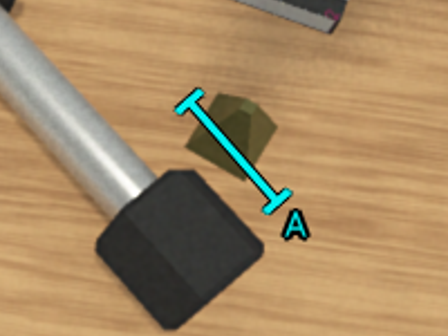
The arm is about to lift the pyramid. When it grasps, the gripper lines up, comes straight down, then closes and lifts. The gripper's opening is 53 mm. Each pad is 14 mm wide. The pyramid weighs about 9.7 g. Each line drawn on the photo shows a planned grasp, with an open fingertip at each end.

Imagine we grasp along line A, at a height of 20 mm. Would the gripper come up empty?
Yes.
